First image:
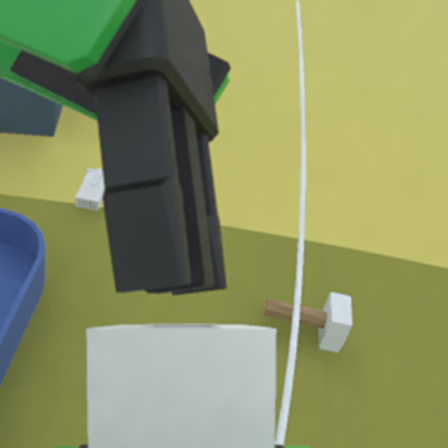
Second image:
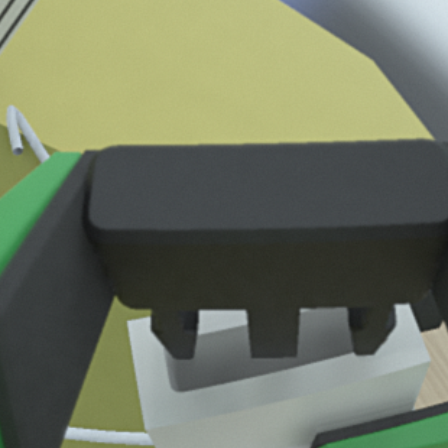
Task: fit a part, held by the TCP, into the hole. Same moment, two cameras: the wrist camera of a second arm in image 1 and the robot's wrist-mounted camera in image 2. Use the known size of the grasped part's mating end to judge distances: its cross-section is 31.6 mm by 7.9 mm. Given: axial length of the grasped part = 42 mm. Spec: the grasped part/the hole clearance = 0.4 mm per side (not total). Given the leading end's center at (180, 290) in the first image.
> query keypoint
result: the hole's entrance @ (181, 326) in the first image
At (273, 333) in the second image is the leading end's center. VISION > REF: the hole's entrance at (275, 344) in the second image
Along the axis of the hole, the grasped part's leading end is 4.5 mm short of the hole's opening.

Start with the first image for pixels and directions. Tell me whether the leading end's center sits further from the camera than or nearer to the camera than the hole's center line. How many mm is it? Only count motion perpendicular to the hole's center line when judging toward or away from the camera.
Further, 0.3 mm

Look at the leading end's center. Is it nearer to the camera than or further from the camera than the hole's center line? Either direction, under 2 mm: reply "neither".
neither

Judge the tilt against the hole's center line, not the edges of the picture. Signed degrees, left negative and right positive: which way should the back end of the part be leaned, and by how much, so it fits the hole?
+6.7°

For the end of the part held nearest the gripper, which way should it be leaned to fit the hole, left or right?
right

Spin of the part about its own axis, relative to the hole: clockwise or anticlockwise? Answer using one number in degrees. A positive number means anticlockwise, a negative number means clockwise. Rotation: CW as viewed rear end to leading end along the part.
-13.0
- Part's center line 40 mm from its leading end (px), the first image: (145, 3)
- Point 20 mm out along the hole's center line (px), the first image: (181, 169)
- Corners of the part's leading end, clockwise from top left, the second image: (173, 308), (372, 303), (376, 355), (171, 359)
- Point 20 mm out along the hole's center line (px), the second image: (271, 278)
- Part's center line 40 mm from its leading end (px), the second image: (271, 197)
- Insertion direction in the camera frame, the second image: [0.05, 0.74, 0.67]
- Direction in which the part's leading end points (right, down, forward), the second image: [0.03, 0.66, 0.75]
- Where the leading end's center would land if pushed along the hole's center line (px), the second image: (274, 345)
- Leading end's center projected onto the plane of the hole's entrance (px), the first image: (180, 325)
